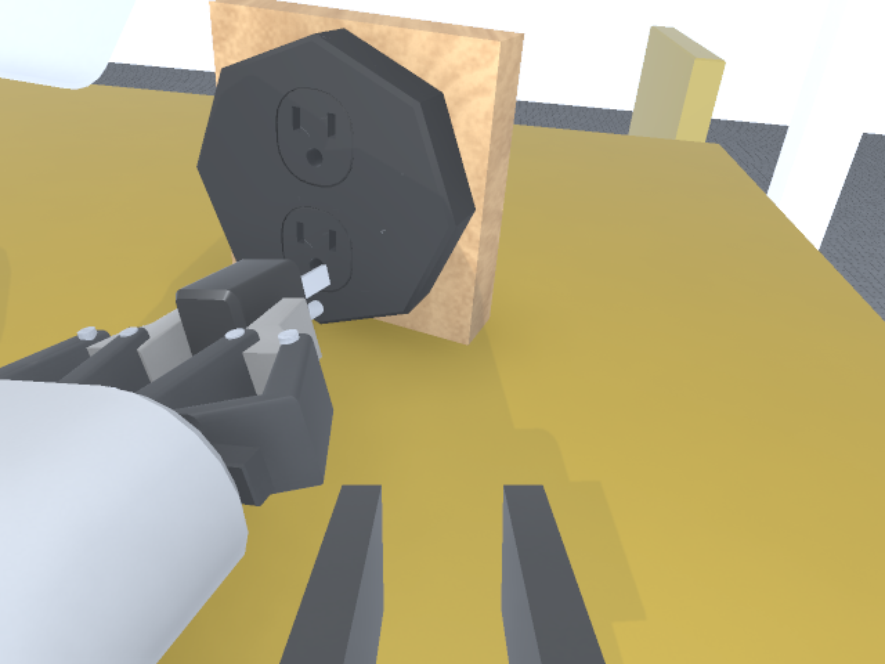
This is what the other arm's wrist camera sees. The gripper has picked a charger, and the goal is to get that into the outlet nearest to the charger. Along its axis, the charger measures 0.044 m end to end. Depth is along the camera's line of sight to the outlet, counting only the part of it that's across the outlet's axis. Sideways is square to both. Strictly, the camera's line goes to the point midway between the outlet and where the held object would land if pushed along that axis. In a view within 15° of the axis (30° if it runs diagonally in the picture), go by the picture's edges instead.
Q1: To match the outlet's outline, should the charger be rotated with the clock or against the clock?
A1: with
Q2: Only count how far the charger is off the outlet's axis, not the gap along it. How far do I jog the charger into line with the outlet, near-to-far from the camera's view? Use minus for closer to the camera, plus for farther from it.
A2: +9.0 mm
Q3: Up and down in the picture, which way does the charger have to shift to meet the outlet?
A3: Up
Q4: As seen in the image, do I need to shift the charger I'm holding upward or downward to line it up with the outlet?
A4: upward
